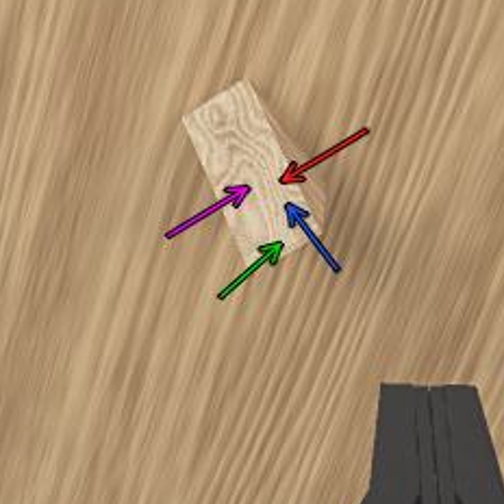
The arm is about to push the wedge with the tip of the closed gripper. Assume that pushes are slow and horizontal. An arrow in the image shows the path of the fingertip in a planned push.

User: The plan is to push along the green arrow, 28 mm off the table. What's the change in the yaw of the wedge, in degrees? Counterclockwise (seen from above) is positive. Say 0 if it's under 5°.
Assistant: 24
